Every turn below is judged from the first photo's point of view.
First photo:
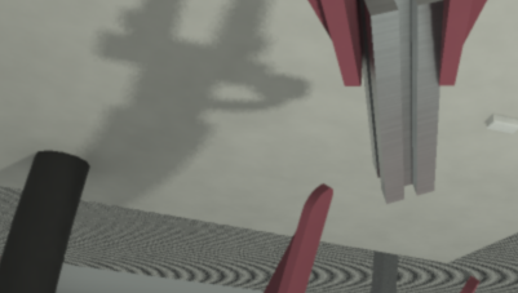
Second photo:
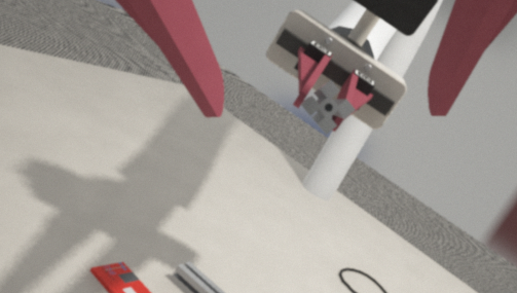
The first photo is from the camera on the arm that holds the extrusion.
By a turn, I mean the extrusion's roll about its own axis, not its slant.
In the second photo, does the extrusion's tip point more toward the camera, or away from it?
toward
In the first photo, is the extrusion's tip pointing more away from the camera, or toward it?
away
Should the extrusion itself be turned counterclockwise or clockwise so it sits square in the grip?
clockwise
